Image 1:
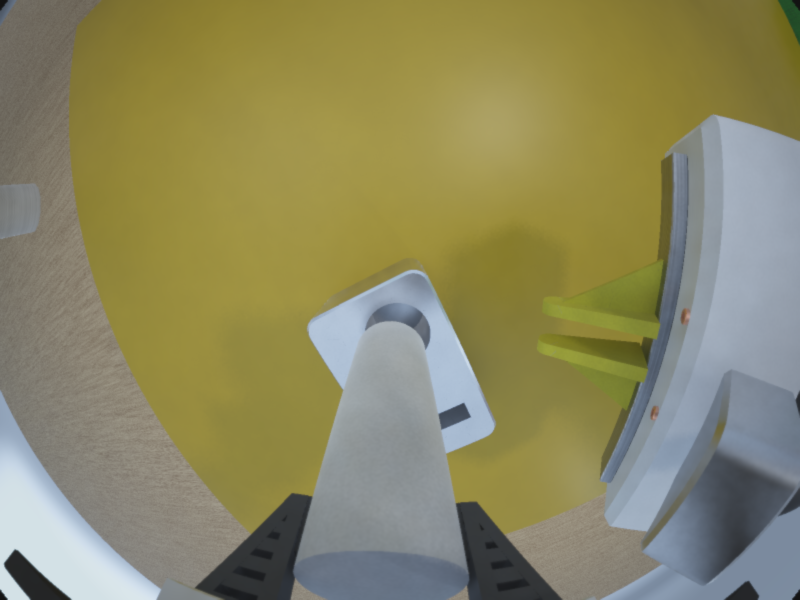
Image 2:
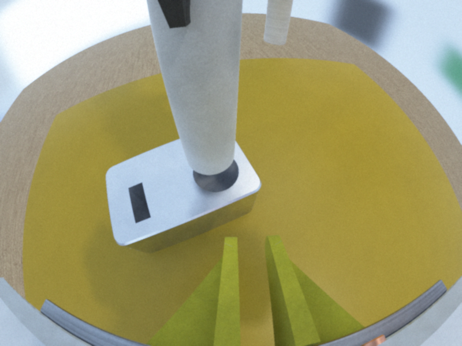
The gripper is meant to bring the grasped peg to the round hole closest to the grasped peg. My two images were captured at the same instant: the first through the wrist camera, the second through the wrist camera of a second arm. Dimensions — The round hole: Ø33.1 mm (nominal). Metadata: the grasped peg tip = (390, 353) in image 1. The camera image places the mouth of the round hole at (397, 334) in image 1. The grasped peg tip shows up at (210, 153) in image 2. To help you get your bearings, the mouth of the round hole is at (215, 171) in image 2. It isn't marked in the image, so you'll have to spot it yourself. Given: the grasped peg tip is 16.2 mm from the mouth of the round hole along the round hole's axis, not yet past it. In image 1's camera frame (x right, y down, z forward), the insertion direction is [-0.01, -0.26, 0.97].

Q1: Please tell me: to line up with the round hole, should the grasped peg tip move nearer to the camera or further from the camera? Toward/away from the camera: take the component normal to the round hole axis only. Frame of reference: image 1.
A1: nearer

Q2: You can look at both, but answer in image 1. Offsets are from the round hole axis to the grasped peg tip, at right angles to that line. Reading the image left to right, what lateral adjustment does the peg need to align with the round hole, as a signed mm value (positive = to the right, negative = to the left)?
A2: +3.1 mm

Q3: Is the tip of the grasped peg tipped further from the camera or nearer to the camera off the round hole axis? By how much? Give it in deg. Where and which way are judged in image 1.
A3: 0 deg

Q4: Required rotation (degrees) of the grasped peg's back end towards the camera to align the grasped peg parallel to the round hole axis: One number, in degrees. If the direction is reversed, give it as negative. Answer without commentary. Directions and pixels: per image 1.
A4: 0
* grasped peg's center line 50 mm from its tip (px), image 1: (387, 421)
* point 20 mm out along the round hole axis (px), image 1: (397, 351)
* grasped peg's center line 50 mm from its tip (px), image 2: (202, 87)
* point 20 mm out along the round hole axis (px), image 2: (214, 154)
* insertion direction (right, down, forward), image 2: [-0.02, 0.50, 0.87]
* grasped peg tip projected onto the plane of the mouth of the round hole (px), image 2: (212, 167)
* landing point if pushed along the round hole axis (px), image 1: (391, 340)
